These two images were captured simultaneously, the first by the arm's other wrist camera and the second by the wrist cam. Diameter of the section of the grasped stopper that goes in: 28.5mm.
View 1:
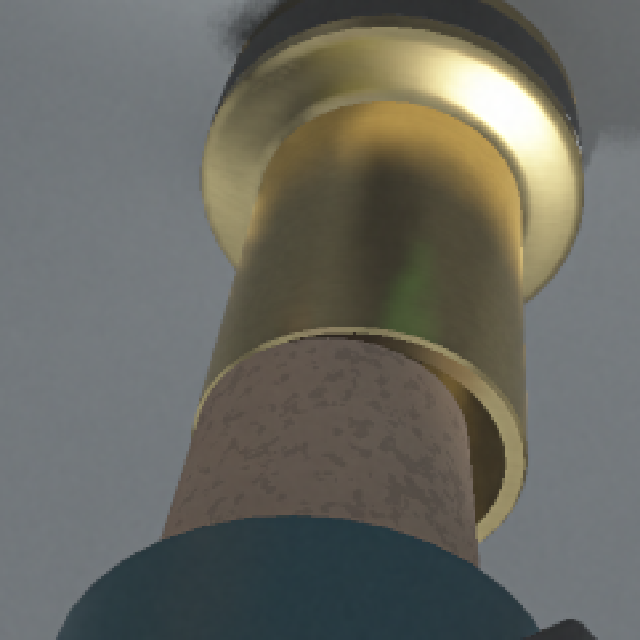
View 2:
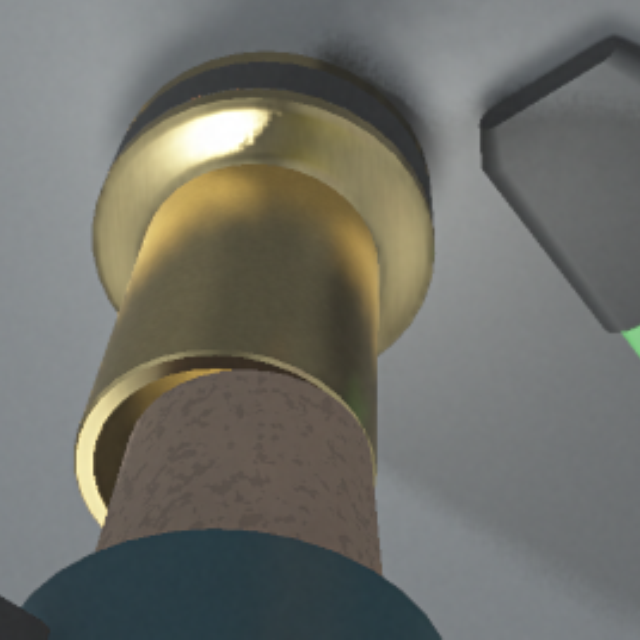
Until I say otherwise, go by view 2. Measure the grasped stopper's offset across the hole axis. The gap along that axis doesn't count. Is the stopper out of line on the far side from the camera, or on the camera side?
On the camera side, 3 mm.
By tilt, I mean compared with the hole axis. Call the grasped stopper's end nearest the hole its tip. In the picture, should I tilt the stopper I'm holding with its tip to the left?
No
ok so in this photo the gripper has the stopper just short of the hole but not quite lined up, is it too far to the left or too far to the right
too far to the right
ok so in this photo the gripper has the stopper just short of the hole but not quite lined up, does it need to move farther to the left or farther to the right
farther to the left
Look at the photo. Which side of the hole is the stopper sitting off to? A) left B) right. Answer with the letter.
B
